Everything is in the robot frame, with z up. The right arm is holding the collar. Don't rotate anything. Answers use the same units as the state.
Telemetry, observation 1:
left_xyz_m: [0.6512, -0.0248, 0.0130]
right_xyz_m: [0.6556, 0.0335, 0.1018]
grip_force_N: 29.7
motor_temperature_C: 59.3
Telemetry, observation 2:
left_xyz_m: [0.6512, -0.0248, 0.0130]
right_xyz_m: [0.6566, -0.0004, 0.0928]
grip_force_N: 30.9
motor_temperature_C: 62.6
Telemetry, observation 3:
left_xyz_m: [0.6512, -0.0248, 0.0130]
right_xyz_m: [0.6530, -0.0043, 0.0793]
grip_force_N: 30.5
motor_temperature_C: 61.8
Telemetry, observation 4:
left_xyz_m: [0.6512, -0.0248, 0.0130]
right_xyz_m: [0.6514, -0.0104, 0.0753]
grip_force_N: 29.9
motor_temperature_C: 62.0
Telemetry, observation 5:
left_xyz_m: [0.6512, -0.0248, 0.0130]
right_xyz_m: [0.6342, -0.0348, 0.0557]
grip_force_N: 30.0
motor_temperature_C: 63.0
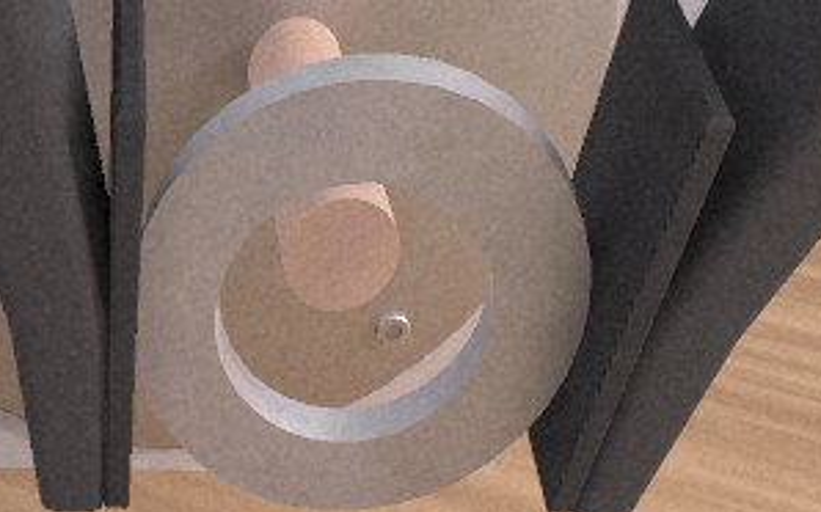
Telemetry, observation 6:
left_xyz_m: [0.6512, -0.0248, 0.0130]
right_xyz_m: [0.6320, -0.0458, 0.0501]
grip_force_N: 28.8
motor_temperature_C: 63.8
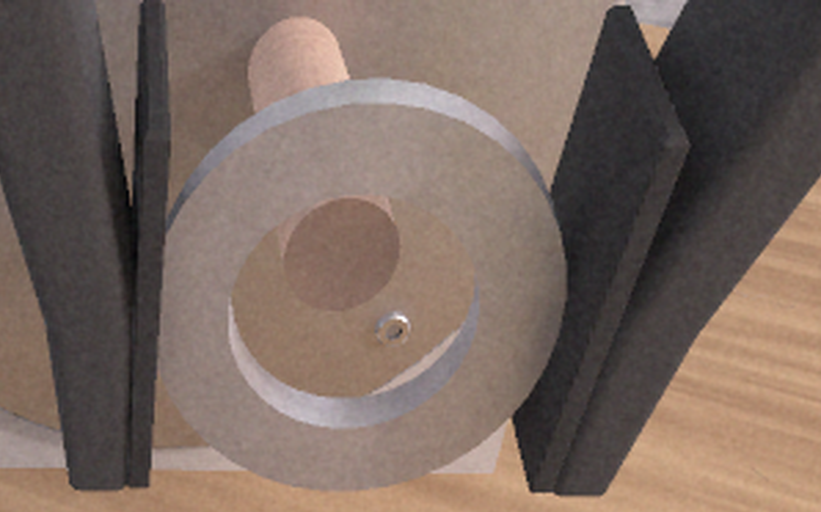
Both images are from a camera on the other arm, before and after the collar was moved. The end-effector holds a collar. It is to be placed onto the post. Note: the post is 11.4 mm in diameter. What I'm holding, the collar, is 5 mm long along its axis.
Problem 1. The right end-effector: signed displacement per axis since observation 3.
[-0.0210, -0.0415, -0.0292]
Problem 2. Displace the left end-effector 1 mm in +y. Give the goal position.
[0.6512, -0.0238, 0.0130]
